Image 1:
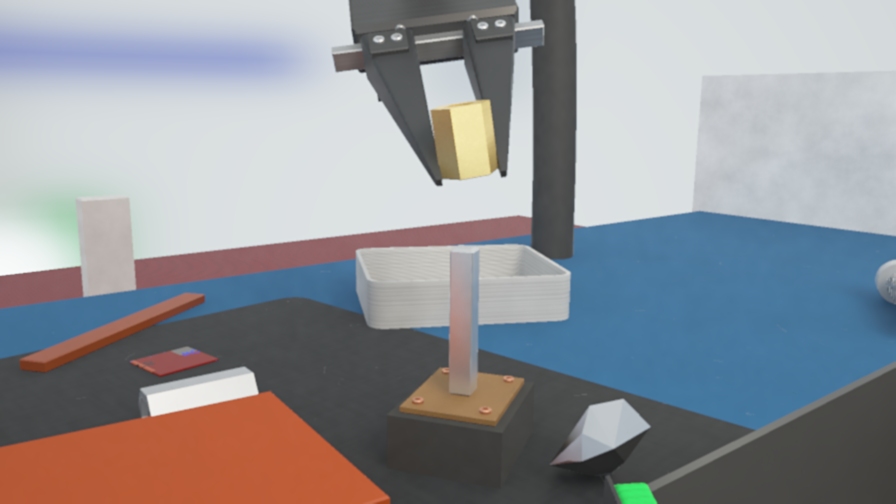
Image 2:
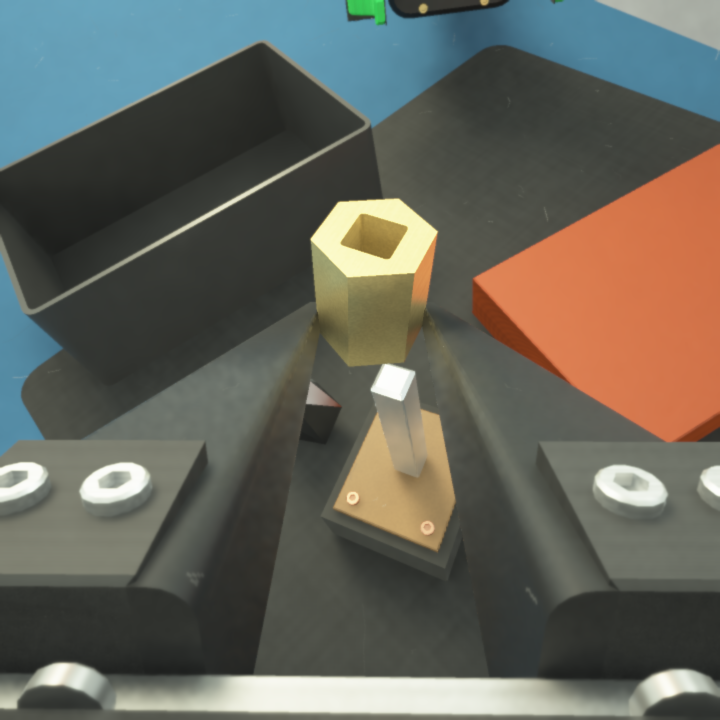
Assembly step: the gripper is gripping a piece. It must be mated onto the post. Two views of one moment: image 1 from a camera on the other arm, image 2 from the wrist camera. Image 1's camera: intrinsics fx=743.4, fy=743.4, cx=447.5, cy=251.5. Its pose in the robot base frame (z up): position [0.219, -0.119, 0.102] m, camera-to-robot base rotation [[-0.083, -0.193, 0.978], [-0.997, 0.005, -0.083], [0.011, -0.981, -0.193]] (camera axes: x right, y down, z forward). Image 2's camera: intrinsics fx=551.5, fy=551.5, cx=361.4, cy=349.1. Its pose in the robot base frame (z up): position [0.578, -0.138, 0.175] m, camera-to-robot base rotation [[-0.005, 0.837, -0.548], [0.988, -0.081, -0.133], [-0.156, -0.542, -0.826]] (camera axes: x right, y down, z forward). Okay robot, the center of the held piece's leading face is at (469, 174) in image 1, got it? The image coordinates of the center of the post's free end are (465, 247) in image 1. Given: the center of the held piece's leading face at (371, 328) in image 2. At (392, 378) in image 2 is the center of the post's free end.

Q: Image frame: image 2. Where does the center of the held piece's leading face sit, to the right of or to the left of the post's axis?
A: left
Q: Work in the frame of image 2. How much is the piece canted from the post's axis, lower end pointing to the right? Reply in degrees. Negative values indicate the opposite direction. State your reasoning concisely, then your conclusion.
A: Lower end at (371, 328)
20 mm back along its center line: (373, 262)
If it were straight, that would be at (356, 268)
The difference has a component of 18.2 px to the right
At about 5.21 px/mm, that's 18.2 / 5.21 = 3.5 mm
Its tail end leans asin(3.5 / 20) = 10° that way, so its lower end points to the left
Answer: -10
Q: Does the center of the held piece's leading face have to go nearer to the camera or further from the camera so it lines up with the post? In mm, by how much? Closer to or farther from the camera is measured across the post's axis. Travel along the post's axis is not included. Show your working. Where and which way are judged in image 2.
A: Image 2: lower end at (371, 328), post at (392, 378)
Image 1: lower end at (469, 174), post at (465, 247)
Let g be the gap along the axis, d the offset away from image 2's camera, and s the offset to the right in image 2
s ≈ -2.3 mm
In image 2 it looks 11.9 mm out along the axis: 0.51 g + 0.86 d + 0.01 s = 11.9
In image 1 it looks 28.4 mm out along the axis: 0.98 g - 0.18 d - 0.05 s = 28.4
Solving: g = 28.3 mm, d = -2.9 mm
Answer: 2.9 mm further
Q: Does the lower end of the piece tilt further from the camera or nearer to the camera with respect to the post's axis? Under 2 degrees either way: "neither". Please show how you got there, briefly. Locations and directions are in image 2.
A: If it were straight, the piece would be seen about 36° from end-on
It's seen about 39° from end-on
Its tail end leans 39 - 36 = 3° further from the camera, so its lower end points nearer to the camera
Answer: nearer
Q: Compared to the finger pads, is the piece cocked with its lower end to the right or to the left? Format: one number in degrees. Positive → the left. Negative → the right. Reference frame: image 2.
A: +1
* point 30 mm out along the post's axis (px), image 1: (466, 170)
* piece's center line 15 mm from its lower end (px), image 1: (464, 135)
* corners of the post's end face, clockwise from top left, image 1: (452, 248), (458, 244), (477, 246), (471, 249)
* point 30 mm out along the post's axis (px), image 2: (377, 311)
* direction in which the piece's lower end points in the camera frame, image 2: [-0.01, 0.60, 0.80]
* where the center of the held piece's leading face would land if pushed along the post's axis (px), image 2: (386, 389)
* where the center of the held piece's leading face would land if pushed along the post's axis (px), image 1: (468, 245)
